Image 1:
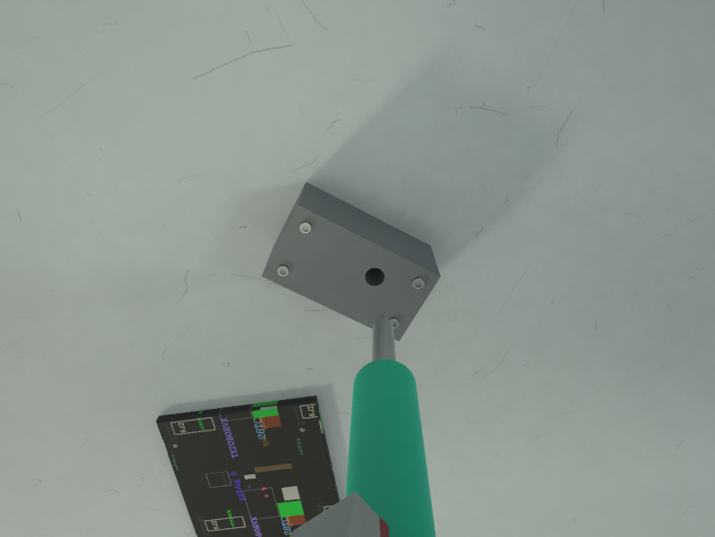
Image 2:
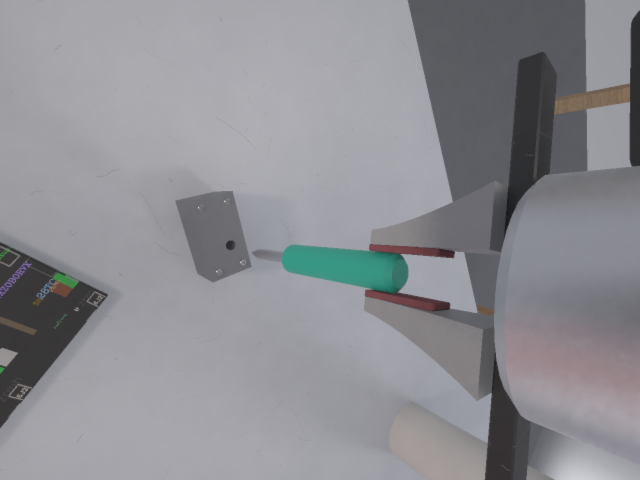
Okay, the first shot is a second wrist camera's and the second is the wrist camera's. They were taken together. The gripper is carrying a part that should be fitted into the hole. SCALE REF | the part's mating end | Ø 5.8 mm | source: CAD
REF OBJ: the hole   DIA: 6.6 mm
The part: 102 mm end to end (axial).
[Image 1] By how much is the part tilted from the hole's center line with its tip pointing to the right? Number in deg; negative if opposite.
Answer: 1

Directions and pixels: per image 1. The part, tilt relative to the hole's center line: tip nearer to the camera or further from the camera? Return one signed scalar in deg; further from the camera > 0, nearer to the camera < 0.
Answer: 4

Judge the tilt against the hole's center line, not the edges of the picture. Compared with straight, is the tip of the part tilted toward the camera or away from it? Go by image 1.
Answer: The tip is tilted 4° away from the camera.

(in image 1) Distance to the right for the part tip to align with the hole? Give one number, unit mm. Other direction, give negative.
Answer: -1.7

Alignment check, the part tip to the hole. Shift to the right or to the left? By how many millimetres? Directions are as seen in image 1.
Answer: 1.7 mm left
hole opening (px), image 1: [374, 277]
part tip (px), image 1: [382, 315]
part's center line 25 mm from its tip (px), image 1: [383, 355]
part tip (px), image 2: [252, 252]
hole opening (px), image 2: [230, 245]
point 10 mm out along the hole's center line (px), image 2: [237, 247]
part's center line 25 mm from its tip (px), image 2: [276, 256]
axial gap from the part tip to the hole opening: 27.7 mm
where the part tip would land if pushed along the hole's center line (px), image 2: [232, 246]
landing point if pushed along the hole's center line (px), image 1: [379, 276]
